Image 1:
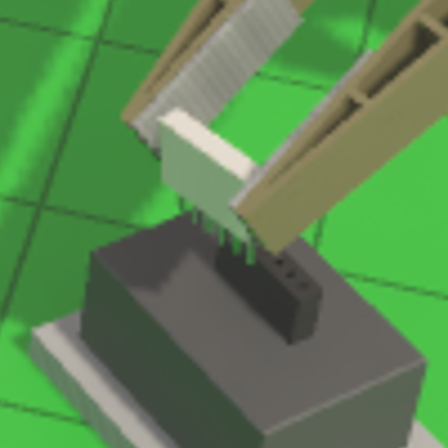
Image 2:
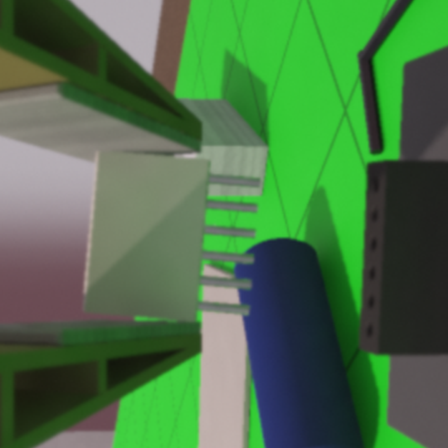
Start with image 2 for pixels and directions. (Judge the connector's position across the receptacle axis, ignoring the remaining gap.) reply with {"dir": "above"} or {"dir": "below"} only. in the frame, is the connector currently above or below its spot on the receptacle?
{"dir": "above"}
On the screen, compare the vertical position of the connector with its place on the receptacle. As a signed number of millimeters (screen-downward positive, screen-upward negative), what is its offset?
-1.4 mm
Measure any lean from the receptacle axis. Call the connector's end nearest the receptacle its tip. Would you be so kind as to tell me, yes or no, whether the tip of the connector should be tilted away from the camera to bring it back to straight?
Yes
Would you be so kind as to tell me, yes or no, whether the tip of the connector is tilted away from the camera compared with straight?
No
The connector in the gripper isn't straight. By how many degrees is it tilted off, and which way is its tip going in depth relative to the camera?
8°, tip toward the camera
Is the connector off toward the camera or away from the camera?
away from the camera
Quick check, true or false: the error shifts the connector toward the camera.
False
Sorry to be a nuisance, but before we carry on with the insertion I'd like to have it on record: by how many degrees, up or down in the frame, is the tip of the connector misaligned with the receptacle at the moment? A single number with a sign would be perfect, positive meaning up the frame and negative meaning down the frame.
-4°
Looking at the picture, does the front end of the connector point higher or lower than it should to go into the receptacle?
lower
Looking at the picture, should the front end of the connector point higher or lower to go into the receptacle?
higher
